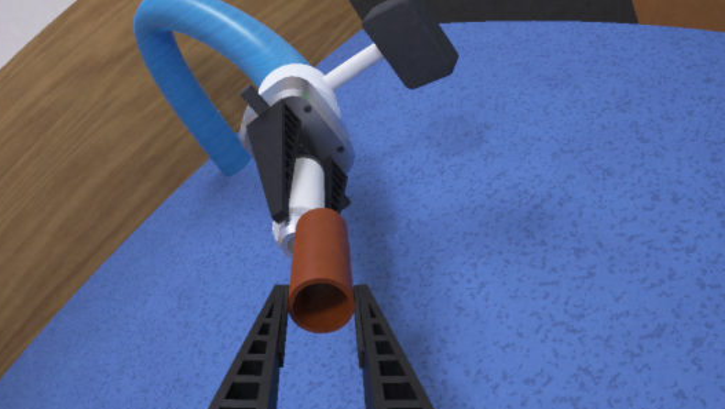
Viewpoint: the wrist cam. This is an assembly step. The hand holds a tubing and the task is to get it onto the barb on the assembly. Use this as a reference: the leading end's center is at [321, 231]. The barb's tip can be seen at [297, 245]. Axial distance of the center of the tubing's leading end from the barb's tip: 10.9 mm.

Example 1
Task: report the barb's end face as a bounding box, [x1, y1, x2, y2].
[281, 231, 312, 259]
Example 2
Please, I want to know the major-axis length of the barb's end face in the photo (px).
31 px
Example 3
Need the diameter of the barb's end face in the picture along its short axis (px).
28 px
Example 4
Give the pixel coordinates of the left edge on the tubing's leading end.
[295, 230]
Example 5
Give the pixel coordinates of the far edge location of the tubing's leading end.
[320, 254]
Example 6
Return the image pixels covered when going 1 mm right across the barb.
2.3
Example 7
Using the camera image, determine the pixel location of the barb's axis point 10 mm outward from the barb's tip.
[296, 256]
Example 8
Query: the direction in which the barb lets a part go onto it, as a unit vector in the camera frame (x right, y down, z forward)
[-0.02, -0.54, 0.84]
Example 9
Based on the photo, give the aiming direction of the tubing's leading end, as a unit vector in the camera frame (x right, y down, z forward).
[-0.02, -0.54, 0.84]
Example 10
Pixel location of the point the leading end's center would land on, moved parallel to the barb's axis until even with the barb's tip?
[321, 220]
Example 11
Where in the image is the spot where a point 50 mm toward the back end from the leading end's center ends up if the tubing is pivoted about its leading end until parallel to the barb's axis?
[321, 299]
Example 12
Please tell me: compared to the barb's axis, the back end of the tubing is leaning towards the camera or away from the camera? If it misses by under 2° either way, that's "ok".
ok
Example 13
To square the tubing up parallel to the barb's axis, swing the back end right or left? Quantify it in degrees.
0°
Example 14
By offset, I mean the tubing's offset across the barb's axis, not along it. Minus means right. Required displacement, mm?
10.0 mm
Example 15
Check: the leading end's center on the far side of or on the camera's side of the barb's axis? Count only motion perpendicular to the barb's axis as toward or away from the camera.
camera's side
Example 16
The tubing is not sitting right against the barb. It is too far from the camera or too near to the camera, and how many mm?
Too near to the camera, by 12.9 mm.
